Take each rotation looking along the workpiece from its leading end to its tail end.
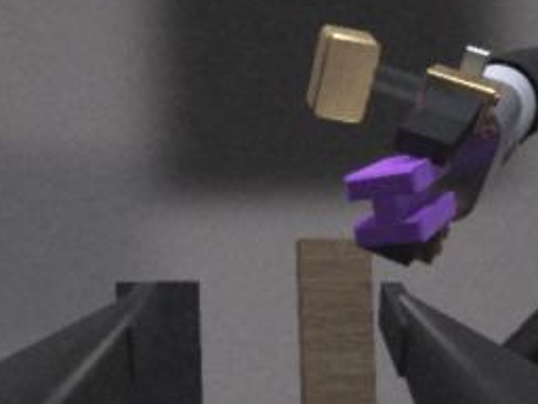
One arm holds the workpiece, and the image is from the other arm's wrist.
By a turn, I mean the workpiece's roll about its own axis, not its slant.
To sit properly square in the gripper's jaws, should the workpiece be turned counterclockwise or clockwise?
Clockwise

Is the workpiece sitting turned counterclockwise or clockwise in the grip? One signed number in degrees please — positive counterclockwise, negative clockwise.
28
